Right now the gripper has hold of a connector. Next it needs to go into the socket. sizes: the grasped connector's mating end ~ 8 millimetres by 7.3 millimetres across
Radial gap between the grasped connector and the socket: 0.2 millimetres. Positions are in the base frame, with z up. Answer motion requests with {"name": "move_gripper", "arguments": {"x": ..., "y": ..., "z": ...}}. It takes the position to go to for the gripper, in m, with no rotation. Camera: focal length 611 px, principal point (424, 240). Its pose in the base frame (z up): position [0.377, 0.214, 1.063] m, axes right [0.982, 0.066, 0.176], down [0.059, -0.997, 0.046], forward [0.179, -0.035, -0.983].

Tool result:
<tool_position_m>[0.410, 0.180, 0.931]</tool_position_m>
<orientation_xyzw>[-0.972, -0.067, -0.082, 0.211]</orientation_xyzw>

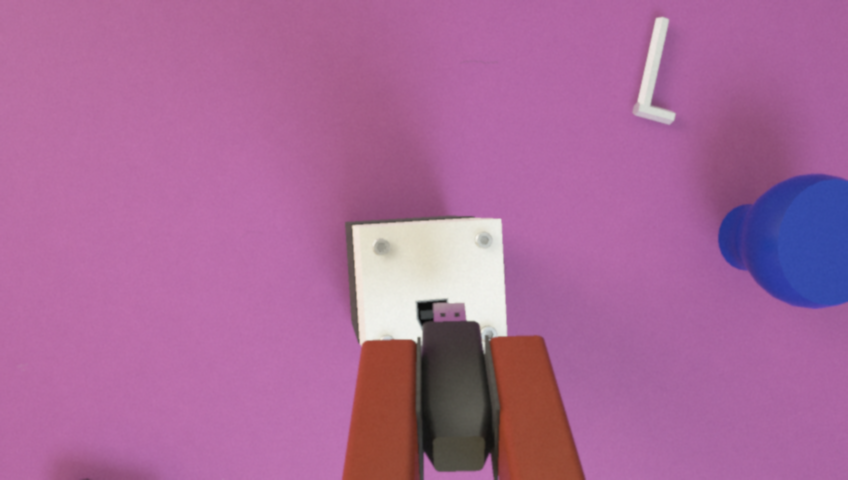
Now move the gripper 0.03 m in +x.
{"name": "move_gripper", "arguments": {"x": 0.440, "y": 0.180, "z": 0.931}}

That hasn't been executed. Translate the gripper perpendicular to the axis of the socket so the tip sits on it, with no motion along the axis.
{"name": "move_gripper", "arguments": {"x": 0.408, "y": 0.178, "z": 0.931}}
